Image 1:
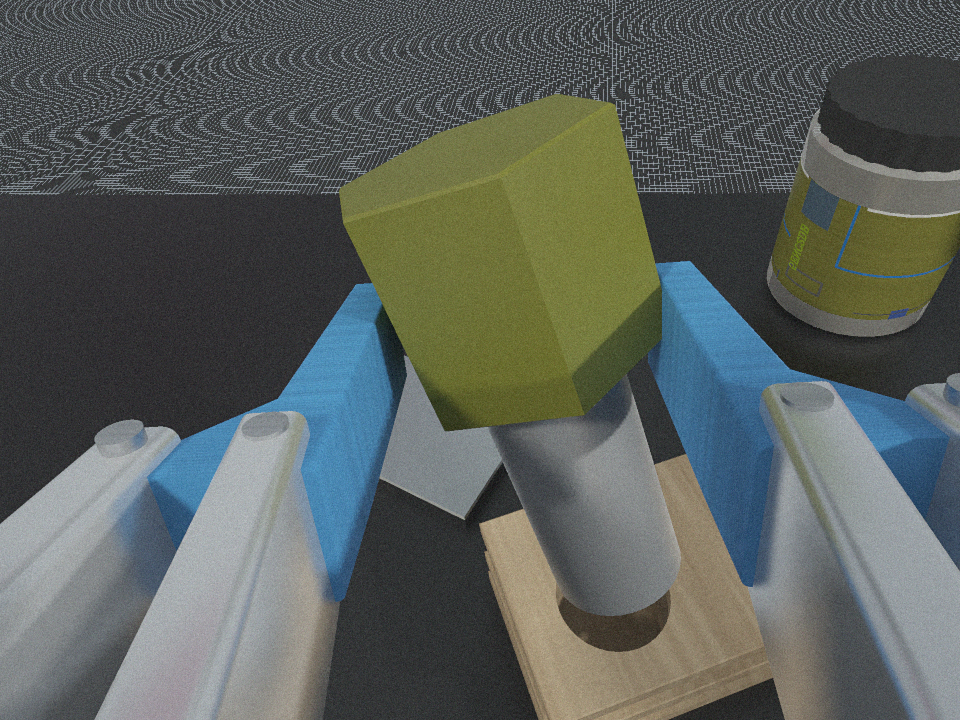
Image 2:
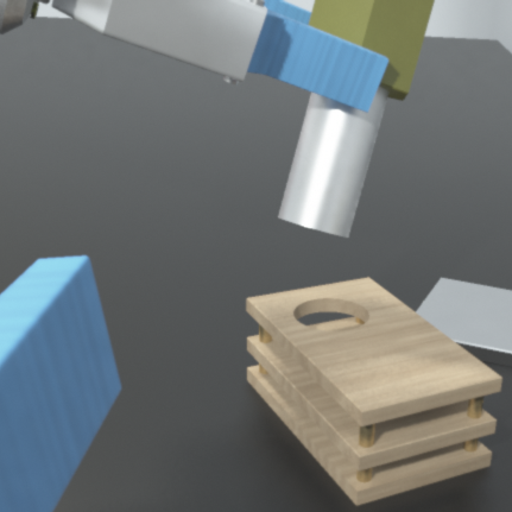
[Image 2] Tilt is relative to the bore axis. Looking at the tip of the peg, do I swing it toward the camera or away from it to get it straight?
Away
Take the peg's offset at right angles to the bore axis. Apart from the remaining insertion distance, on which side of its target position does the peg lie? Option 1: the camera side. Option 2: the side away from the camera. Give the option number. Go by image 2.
2
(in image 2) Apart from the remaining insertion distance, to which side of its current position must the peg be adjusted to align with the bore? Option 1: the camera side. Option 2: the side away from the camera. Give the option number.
1
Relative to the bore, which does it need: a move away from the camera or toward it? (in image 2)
toward
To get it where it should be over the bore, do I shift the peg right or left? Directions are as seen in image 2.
right
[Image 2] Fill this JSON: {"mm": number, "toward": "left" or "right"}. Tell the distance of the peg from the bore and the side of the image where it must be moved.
{"mm": 7.7, "toward": "right"}
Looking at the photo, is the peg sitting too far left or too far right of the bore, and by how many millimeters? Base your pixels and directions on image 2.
Too far left, 7.7 mm
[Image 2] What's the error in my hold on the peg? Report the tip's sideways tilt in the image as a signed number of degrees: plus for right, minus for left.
-13.5°
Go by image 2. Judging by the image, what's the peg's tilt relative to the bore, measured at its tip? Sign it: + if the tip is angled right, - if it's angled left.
-13.5°
